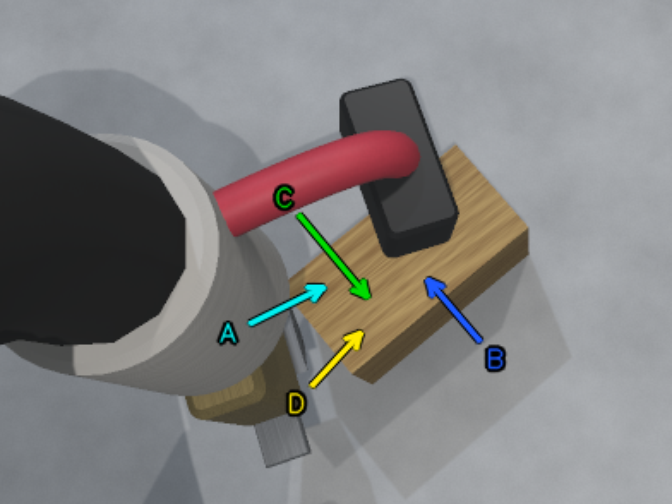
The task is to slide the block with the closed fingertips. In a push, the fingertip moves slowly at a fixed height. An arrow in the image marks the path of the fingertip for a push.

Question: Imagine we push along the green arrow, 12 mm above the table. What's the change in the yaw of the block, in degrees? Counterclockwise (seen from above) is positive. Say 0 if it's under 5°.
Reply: 35
